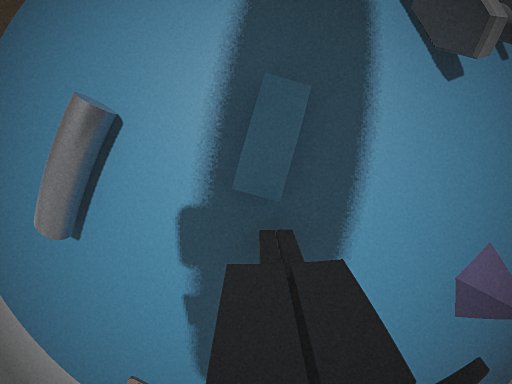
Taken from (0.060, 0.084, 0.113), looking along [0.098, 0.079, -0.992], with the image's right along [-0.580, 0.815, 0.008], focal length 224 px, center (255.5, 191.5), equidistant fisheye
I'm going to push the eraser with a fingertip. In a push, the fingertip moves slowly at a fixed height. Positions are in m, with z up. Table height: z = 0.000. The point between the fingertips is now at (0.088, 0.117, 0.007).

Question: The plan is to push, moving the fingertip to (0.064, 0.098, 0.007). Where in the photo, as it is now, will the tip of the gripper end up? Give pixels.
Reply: (274, 187)

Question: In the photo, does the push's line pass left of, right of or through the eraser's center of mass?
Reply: Through it

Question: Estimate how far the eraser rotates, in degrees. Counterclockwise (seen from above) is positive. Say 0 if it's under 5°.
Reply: 0

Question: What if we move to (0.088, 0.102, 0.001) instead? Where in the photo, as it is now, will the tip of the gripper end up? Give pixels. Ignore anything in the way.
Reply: (251, 229)
